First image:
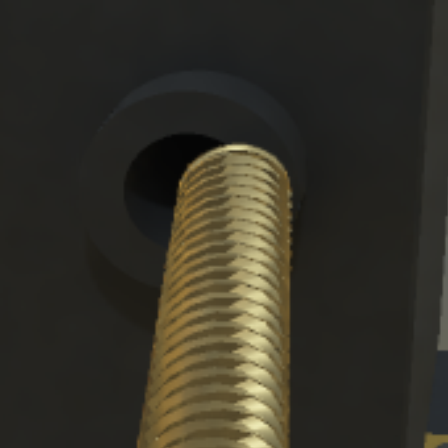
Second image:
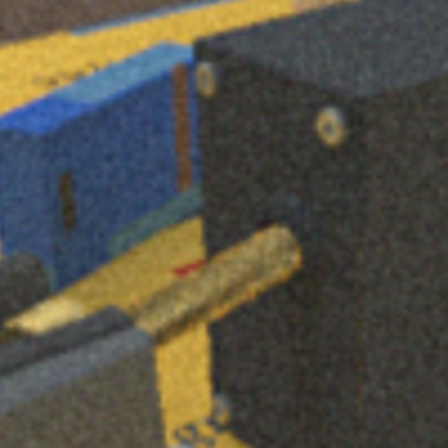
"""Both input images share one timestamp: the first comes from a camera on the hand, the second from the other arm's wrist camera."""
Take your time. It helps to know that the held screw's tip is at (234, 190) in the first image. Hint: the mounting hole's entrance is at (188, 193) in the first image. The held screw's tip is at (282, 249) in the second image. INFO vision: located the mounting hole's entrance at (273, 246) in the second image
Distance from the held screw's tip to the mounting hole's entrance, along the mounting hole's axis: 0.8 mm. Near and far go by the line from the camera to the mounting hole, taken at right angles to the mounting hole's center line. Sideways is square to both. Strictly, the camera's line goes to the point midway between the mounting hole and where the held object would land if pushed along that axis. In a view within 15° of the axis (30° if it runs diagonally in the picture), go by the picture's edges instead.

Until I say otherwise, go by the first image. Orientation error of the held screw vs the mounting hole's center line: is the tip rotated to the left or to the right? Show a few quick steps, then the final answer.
Tip at (234, 190)
20 mm back along its center line: (219, 378)
If it were straight, that would be at (154, 360)
The difference has a component of 66.0 px to the right
At about 17.42 px/mm, that's 66.0 / 17.42 = 3.8 mm
Its back end leans asin(3.8 / 20) = 11° that way, so its tip points to the left
So: left

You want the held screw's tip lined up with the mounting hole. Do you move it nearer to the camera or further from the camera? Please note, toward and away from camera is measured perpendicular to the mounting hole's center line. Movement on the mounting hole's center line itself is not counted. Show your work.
The first image: tip at (234, 190), mounting hole at (188, 193)
The second image: tip at (282, 249), mounting hole at (273, 246)
Let g be the gap along the axis, d the offset away from the first image's camera, and s the offset to the right in the first image
s ≈ 2.9 mm
In the first image it looks -1.4 mm out along the axis: 0.51 g + 0.86 d - 0.02 s = -1.4
In the second image it looks -1.1 mm out along the axis: 0.84 g + 0.43 d - 0.33 s = -1.1
Solving: g = 0.9 mm, d = -2.1 mm
So: further

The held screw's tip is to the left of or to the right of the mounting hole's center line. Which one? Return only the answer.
right
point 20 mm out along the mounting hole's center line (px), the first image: (98, 362)
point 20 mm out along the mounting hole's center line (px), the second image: (166, 282)
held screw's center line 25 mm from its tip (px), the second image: (165, 316)
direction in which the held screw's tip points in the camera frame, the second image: [0.75, -0.39, 0.54]
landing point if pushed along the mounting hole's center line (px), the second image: (287, 248)
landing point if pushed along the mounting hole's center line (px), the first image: (237, 184)
